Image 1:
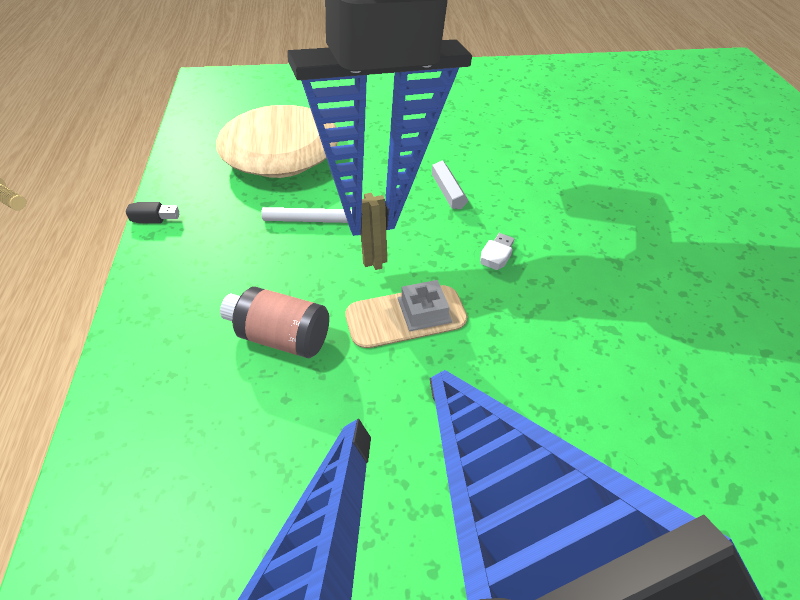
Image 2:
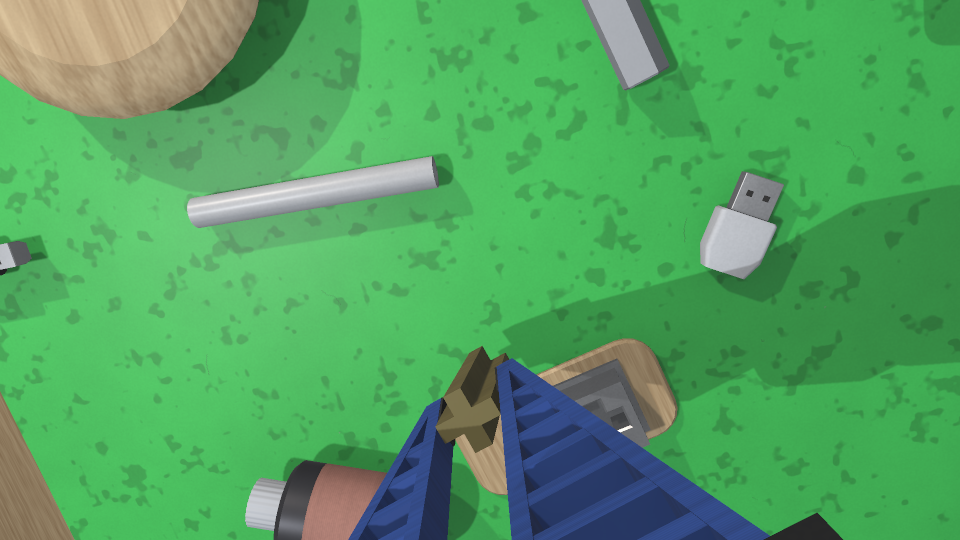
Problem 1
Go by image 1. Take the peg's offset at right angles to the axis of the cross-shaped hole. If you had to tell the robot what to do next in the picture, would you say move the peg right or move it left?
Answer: I'd say move it right.

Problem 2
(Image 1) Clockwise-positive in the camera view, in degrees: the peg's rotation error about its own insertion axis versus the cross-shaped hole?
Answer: -4°

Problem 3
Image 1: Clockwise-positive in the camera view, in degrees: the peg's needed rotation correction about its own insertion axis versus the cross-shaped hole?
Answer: 4°

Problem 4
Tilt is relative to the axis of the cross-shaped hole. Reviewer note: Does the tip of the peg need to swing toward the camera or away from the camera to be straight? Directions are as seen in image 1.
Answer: The tip needs to swing 8° away from the camera.

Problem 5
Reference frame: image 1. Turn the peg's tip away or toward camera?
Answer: away

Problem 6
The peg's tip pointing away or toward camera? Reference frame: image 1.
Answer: toward

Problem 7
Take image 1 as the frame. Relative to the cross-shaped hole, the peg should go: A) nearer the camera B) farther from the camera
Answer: A

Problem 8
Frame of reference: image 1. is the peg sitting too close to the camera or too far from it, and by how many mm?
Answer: too far from the camera, 26 mm

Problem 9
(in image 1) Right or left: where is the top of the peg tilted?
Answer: left

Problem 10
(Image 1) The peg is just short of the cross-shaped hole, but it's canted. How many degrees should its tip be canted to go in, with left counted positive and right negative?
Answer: +2°
